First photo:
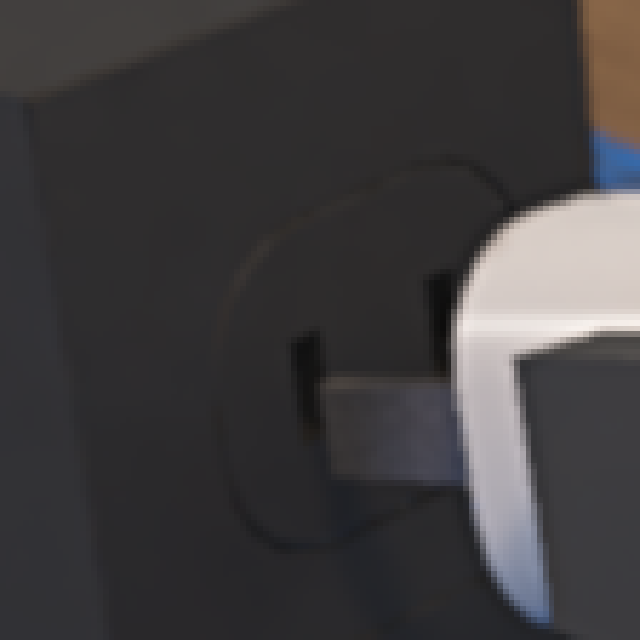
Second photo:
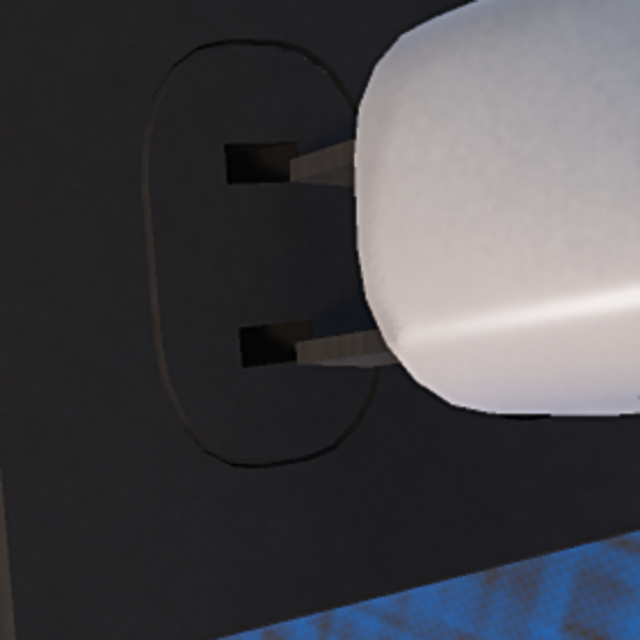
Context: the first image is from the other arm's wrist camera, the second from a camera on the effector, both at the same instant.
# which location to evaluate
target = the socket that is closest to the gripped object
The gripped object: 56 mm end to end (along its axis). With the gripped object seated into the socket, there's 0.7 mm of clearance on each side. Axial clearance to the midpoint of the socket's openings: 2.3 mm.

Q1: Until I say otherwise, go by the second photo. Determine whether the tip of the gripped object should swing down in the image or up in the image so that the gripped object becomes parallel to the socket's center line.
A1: Up

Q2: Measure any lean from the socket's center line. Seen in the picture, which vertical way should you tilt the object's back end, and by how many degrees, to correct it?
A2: Down, 5°

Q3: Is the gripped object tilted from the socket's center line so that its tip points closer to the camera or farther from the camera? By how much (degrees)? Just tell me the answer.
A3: 10° farther

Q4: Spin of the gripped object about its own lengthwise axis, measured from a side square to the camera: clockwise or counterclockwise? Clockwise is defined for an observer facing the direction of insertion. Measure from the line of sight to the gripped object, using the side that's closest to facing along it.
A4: Clockwise

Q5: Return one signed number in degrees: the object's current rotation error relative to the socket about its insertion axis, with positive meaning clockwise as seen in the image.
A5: 7

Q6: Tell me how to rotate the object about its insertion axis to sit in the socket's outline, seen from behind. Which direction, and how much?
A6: Counterclockwise, 7 degrees

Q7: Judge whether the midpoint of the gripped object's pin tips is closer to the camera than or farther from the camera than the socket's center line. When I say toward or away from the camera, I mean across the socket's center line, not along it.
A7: Farther
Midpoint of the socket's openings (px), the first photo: (378, 355)
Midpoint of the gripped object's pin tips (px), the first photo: (394, 406)
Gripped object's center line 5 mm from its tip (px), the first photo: (449, 407)
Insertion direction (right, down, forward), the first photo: [-0.67, -0.20, 0.71]
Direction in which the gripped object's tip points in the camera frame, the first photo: [-0.70, -0.01, 0.72]
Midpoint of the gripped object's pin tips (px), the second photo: (326, 264)
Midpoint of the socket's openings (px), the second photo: (270, 253)
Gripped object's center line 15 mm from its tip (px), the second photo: (508, 223)
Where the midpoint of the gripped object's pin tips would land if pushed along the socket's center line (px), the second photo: (298, 268)
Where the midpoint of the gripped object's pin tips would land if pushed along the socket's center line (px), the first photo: (370, 399)
